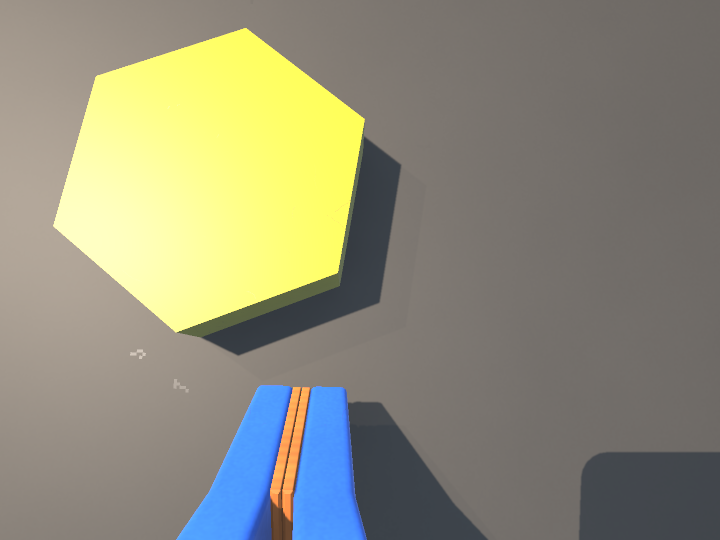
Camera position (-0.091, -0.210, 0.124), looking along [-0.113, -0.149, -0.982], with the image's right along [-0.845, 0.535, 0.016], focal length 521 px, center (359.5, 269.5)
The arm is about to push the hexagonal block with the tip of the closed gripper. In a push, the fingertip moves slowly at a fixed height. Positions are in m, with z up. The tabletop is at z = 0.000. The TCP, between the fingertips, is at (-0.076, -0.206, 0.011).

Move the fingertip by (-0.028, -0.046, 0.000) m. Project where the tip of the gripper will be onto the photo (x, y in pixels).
(302, 180)

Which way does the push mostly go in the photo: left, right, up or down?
up

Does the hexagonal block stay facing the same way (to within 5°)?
No
